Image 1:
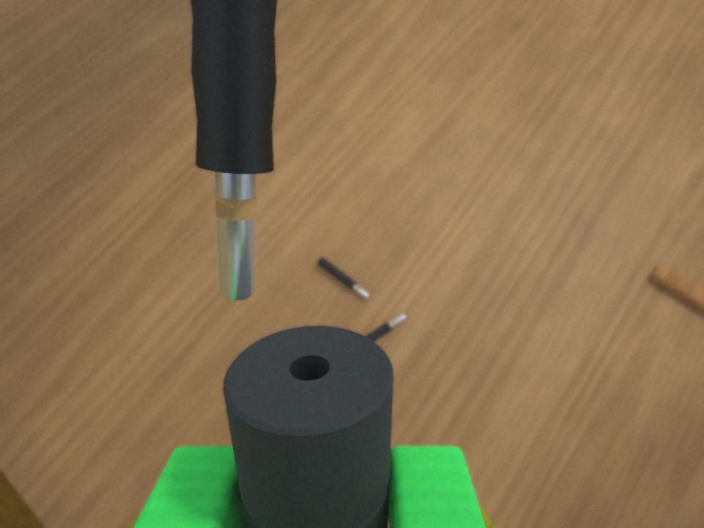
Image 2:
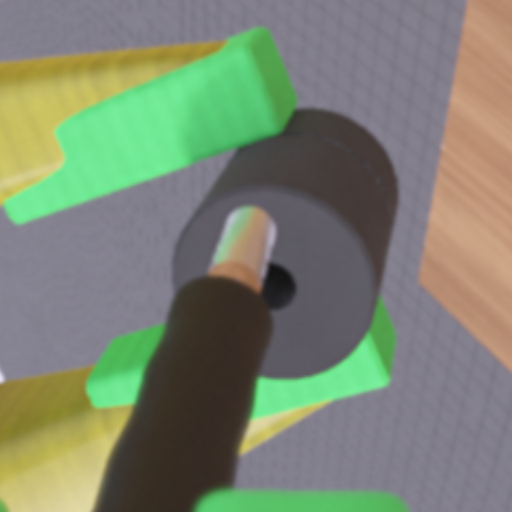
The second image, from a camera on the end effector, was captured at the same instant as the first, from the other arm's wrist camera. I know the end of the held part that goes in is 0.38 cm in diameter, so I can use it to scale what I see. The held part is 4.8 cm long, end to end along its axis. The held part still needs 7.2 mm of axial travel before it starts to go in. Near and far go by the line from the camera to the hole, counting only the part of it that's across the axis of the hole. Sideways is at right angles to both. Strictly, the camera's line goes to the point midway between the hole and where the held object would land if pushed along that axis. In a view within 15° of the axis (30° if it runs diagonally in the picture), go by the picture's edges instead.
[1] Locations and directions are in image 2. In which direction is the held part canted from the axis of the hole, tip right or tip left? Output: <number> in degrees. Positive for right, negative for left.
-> -5

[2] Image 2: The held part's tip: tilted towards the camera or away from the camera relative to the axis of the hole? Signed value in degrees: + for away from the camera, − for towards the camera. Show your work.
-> Tip at [252, 225]
20 mm back along its center line: [200, 384]
If it were straight, that would be at [185, 352]
The difference has a component of 23.1 px away from the camera
At about 14.69 px/mm, that's 23.1 / 14.69 = 1.6 mm
Its rear end leans asin(1.6 / 20) = 5° that way, so its tip points towards the camera
So: -5

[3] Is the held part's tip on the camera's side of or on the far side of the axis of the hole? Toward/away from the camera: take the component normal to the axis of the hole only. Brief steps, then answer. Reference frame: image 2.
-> Image 2: tip at [252, 225], hole at [271, 286]
Image 1: tip at [236, 293], hole at [309, 367]
Let g be the gap along the axis, d the offset away from image 2's camera, and s the offset to the right in image 2
s ≈ -3.4 mm
In image 2 it looks -3.5 mm out along the axis: 0.46 g + 0.89 d + 0.03 s = -3.5
In image 1 it looks 8.2 mm out along the axis: 0.8 g - 0.49 d + 0.35 s = 8.2
Solving: g = 7.1 mm, d = -7.5 mm
So: camera's side

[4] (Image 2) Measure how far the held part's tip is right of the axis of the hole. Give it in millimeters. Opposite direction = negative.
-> -3.4
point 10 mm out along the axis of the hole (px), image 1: [304, 281]
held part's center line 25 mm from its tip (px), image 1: [234, 20]
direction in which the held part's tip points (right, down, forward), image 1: [-0.10, 0.92, 0.38]
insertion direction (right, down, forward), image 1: [0.01, 0.93, 0.38]
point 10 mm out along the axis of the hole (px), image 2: [246, 343]
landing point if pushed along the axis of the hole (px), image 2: [269, 192]
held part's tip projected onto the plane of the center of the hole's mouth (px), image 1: [244, 350]
